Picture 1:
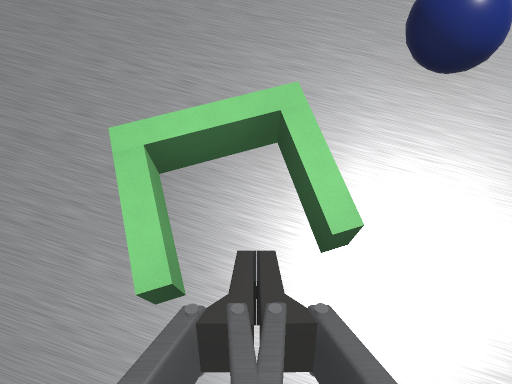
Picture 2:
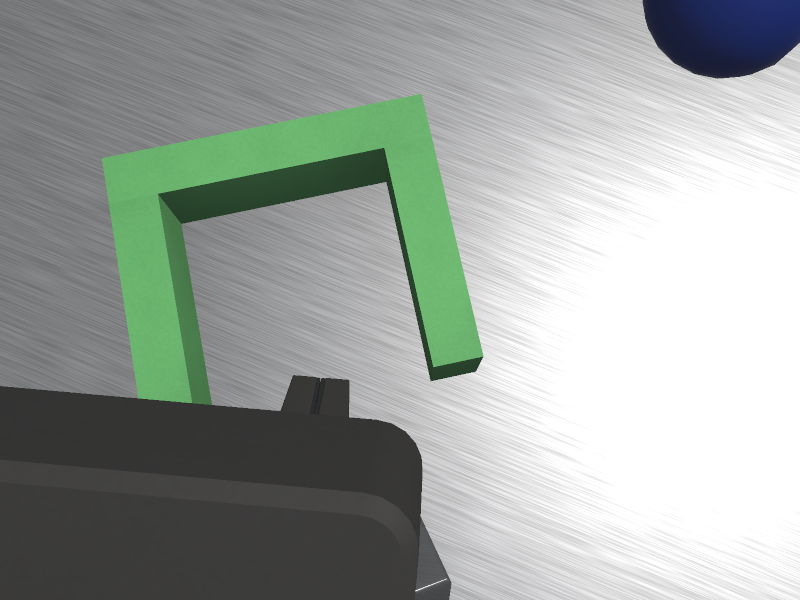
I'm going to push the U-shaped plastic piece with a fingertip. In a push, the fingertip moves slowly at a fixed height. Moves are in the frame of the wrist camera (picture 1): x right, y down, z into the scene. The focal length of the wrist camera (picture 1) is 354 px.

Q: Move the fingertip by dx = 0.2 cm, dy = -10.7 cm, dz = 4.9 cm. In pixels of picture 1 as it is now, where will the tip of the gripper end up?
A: [259, 67]

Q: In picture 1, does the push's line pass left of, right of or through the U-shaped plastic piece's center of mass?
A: Right of it

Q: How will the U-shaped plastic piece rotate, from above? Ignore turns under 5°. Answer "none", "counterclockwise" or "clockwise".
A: counterclockwise

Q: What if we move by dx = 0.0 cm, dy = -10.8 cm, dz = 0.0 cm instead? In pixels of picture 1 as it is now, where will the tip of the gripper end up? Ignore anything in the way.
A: [256, 24]

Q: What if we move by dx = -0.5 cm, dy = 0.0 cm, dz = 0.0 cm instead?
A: [244, 272]

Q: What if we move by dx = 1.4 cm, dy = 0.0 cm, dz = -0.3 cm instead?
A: [288, 273]
